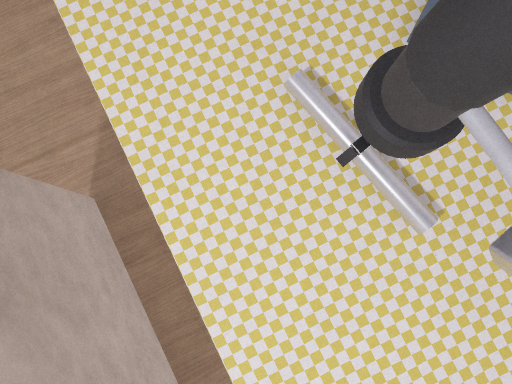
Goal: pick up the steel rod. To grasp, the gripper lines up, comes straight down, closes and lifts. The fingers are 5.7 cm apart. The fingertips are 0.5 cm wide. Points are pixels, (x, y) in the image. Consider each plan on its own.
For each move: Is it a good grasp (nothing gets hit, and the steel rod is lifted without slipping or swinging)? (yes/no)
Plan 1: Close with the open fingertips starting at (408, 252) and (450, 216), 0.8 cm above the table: no
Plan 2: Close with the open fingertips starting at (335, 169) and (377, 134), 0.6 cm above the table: yes
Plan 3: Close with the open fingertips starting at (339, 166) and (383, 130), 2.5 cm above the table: no
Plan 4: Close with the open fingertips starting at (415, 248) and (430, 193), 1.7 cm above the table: no
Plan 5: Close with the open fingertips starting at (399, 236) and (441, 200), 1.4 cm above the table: no
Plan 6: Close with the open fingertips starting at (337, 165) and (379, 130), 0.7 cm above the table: yes
